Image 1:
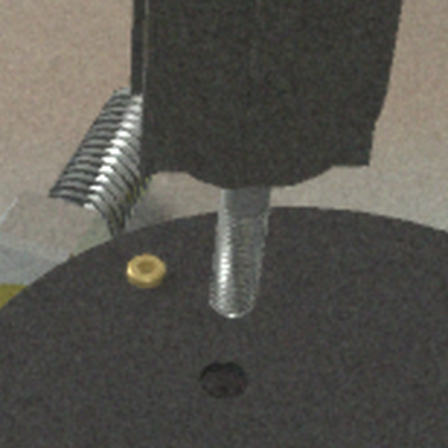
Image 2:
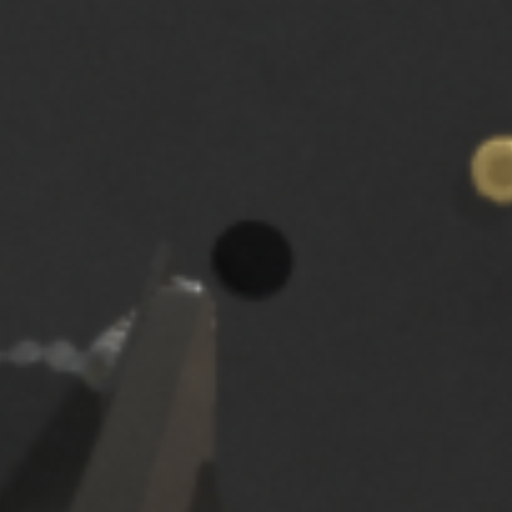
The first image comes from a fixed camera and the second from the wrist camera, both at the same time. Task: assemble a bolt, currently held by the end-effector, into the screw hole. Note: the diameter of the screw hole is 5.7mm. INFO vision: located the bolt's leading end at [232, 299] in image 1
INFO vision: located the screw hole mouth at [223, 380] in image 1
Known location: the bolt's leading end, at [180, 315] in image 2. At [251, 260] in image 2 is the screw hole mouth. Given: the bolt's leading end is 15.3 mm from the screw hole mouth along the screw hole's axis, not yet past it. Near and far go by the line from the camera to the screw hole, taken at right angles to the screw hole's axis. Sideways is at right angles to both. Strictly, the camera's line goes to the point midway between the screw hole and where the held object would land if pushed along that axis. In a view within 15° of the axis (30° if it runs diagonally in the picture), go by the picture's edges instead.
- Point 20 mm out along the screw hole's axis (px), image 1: [236, 249]
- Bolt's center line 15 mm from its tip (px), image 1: [244, 204]
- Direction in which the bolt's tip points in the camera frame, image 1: [0.01, 0.49, 0.87]
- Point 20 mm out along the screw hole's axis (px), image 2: [210, 344]
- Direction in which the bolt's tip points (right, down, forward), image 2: [0.15, -0.11, 0.98]
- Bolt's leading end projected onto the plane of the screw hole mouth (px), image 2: [214, 253]
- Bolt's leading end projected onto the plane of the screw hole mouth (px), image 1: [223, 397]
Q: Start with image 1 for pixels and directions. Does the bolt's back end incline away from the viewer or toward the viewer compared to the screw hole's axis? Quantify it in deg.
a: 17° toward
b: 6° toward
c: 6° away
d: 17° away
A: b
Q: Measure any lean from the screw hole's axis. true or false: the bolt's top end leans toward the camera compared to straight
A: true
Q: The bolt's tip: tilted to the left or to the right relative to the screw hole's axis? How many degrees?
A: Left, 1°
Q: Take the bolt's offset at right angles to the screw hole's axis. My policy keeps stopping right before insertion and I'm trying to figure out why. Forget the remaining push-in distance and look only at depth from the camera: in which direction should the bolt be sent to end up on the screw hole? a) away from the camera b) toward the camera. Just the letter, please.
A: a
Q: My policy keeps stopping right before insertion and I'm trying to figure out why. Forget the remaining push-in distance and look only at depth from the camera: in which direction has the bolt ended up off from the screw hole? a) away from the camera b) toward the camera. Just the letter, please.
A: b
